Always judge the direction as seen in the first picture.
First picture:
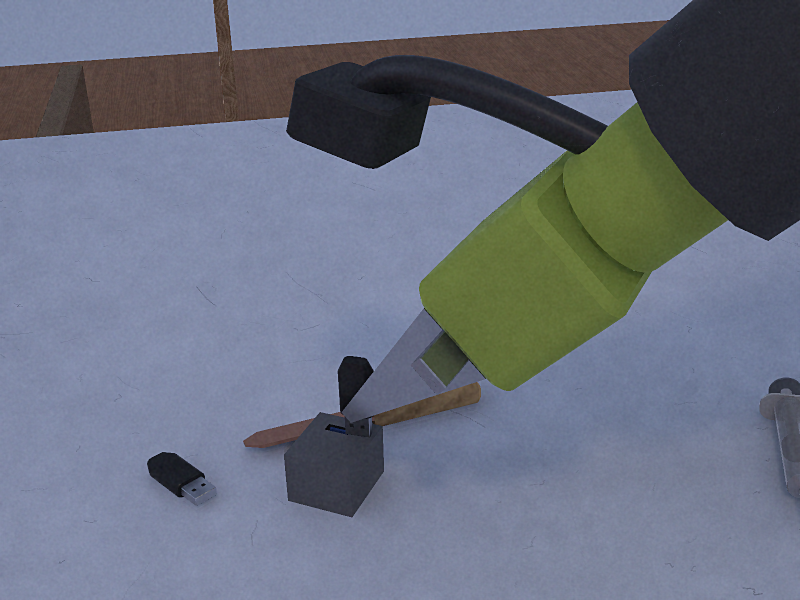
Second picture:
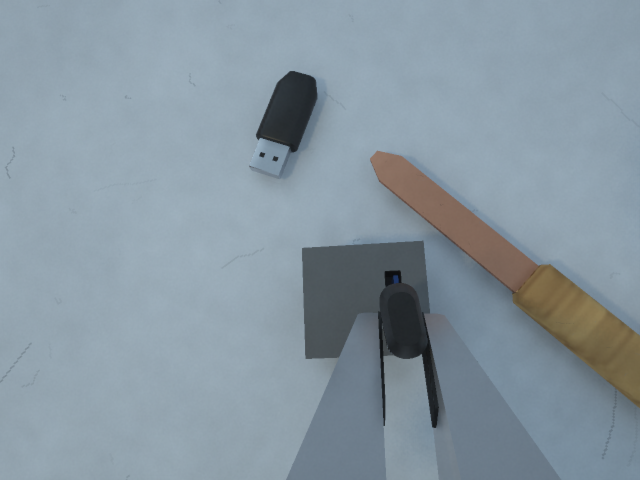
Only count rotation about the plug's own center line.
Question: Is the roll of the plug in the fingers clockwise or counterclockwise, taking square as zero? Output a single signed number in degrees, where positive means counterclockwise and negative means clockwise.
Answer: 11.0
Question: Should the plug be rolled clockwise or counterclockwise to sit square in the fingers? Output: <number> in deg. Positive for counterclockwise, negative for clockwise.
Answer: -11.0
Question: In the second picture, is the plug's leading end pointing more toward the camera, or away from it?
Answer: away
